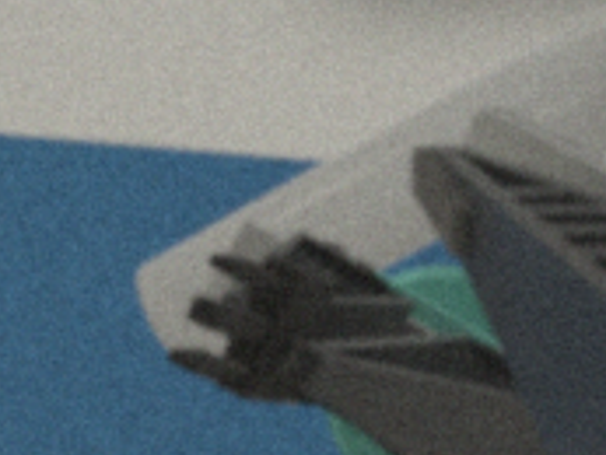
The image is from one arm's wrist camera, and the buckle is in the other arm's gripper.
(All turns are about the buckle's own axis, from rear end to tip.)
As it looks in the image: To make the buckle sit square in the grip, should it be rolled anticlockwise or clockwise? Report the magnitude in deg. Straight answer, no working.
Clockwise, 7°
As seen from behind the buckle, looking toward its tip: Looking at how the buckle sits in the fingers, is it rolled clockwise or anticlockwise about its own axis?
Clockwise
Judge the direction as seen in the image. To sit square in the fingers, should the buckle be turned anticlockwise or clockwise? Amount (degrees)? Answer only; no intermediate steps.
Clockwise, 7°
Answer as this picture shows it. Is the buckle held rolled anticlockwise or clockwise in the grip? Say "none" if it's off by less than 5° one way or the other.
Anticlockwise
